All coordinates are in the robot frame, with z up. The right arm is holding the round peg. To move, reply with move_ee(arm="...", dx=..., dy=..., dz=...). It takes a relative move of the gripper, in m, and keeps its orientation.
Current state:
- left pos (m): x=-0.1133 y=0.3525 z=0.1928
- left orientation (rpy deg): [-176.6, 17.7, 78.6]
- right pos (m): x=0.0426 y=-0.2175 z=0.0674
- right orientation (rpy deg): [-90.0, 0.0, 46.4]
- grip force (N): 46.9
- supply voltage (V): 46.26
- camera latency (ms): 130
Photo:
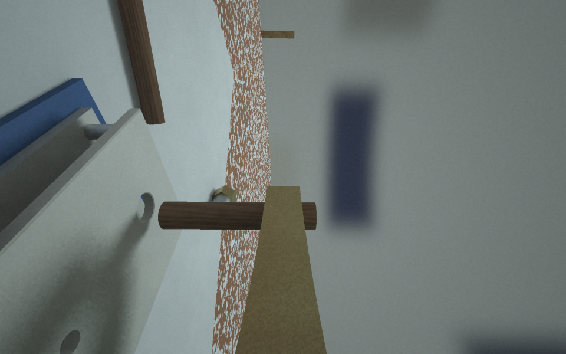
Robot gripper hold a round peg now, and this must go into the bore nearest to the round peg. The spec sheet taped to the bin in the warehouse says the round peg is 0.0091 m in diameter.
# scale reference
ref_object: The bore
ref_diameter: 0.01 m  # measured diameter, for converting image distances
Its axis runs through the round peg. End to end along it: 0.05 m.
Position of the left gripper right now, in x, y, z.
x=-0.1133 y=0.3525 z=0.1928
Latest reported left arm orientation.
[-176.6, 17.7, 78.6]
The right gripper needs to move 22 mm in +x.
move_ee(arm="right", dx=0.0220, dy=0.0000, dz=0.0000)
